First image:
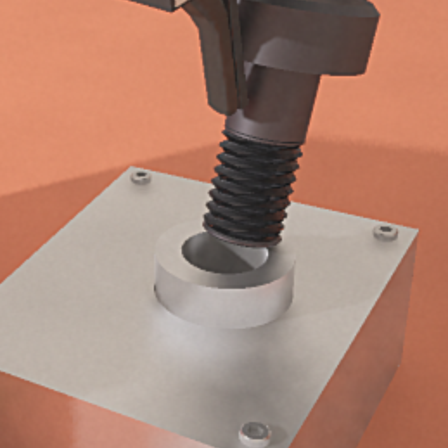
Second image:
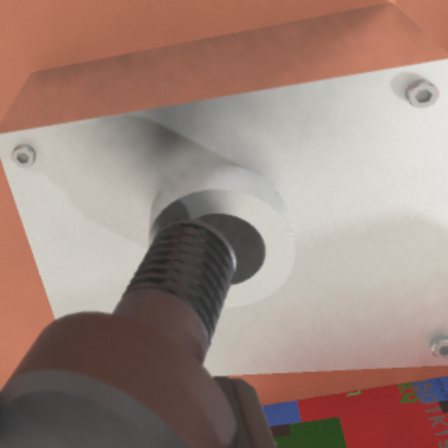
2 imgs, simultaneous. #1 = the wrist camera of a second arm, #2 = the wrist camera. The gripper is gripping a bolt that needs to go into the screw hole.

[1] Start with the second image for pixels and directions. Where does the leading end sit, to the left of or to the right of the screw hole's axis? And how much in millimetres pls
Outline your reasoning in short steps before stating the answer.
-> Leading end at (195, 253), screw hole at (219, 250)
Gap along the axis ≈ 2.1 mm
Pushed straight in, it lands at (195, 246)
Its miss has a component of 24.5 px left
Scale that way ≈ 5.39 px/mm
Offset = 24.5 / 5.39 = 4.5 mm
Answer: 4.5 mm left

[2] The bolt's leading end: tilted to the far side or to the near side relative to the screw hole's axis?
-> Far side

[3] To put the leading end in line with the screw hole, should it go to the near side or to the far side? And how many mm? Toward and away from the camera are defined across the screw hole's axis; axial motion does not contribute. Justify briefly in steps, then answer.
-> The second image: leading end at (195, 253), screw hole at (219, 250)
The first image: leading end at (240, 234), screw hole at (224, 251)
Let g be the gap along the axis, d the offset away from the second image's camera, and s the offset to the right in the second image
s ≈ -4.6 mm
In the second image it looks 0.4 mm out along the axis: 0.61 g + 0.79 d + 0.02 s = 0.4
In the first image it looks 3.0 mm across the axis (right is positive): -0.87 d - 0.5 s = 3.0
Solving: g = 1.8 mm, d = -0.8 mm
Answer: 0.8 mm to the far side

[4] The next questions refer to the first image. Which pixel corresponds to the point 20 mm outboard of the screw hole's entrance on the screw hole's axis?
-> (227, 161)

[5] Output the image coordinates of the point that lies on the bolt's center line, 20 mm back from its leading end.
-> (262, 139)

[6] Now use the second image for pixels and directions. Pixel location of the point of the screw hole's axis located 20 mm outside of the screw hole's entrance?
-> (225, 329)

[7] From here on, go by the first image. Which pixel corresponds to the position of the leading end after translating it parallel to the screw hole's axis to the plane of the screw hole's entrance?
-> (240, 243)

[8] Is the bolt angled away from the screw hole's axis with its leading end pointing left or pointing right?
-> Left

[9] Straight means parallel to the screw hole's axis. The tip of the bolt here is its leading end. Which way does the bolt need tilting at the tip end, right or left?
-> Right
